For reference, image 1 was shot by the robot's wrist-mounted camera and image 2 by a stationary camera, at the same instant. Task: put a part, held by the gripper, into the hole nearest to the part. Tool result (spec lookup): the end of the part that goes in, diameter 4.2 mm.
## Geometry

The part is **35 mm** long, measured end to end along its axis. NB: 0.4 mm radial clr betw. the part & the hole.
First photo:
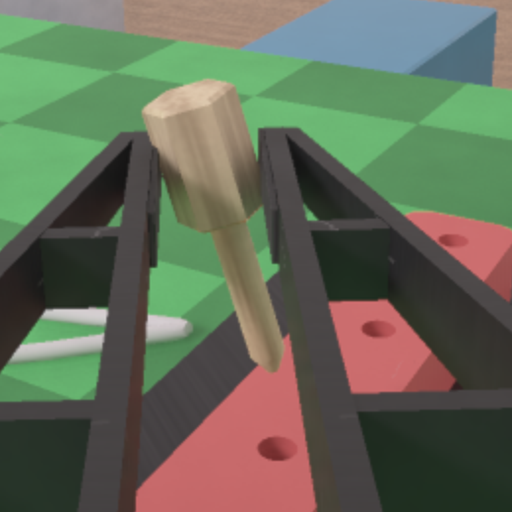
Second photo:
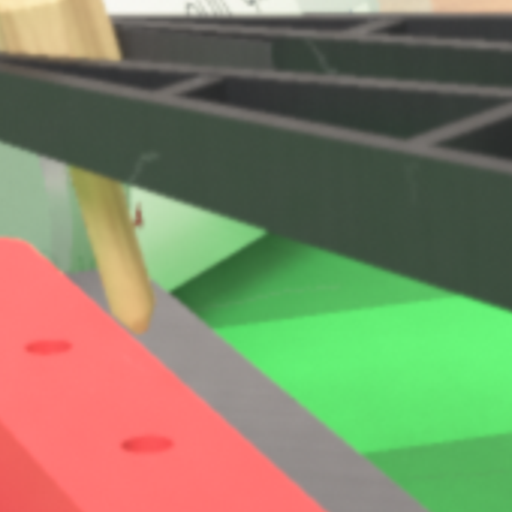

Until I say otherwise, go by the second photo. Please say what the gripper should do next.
Swing the part's upper end 13° right and 9° farther from the camera, pivoting on its tip. Then guide it straight in.
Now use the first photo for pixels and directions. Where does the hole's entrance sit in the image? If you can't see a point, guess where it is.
(277, 448)
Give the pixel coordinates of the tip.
(273, 369)
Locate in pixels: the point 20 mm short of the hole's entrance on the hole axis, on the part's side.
(277, 305)
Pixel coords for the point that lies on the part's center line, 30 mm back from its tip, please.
(200, 138)
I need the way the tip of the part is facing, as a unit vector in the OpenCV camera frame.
[0.30, 0.90, 0.31]
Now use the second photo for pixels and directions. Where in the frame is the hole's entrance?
(147, 444)
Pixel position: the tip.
(140, 330)
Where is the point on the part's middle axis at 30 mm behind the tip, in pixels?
(53, 35)
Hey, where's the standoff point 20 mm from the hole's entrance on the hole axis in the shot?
(139, 238)
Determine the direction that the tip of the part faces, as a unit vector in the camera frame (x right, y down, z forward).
[0.28, 0.83, 0.48]
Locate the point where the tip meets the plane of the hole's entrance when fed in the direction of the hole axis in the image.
(145, 446)
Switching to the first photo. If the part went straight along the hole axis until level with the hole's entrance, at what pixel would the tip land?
(273, 449)
